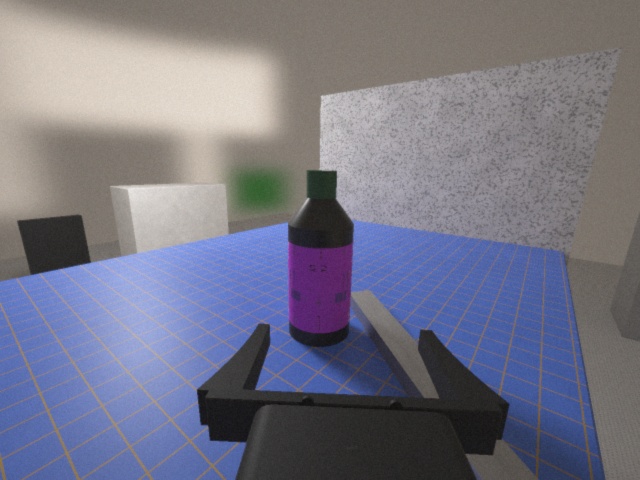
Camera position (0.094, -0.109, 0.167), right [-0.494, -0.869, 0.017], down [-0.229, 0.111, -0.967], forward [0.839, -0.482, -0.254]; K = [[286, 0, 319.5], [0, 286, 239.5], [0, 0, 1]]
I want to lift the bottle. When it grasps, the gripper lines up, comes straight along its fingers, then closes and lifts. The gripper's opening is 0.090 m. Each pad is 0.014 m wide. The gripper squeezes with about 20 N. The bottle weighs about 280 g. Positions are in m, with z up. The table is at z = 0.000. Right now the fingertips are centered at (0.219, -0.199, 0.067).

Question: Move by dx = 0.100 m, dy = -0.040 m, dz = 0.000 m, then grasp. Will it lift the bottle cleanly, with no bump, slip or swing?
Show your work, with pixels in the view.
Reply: Open fingertips: (273, 271) and (366, 274)
Their height above the table: 0.066 m
Way in: clear.
The fingers overlap it by 0.024 m from their tips.
Width at the pads: 0.060 m
Once gripped, the pads press on it about 15° from head-on.
Weight: about 280 g
Center of mass: (320, 269)
The pads can hold that.
Answer: Yes

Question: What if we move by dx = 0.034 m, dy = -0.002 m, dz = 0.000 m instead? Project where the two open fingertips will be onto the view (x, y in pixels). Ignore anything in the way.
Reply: (256, 308) and (383, 313)

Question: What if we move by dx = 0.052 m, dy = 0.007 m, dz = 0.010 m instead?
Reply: (236, 289) and (358, 293)

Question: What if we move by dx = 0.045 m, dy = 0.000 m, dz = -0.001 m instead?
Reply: (249, 304) and (370, 308)

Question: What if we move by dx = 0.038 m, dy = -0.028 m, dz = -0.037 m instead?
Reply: (288, 341) and (401, 345)

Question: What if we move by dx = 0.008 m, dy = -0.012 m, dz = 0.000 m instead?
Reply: (282, 322) and (421, 327)

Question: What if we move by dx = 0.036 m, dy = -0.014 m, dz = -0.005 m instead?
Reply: (271, 309) and (393, 314)

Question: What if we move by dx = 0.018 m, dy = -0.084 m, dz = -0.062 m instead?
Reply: (357, 360) and (463, 364)
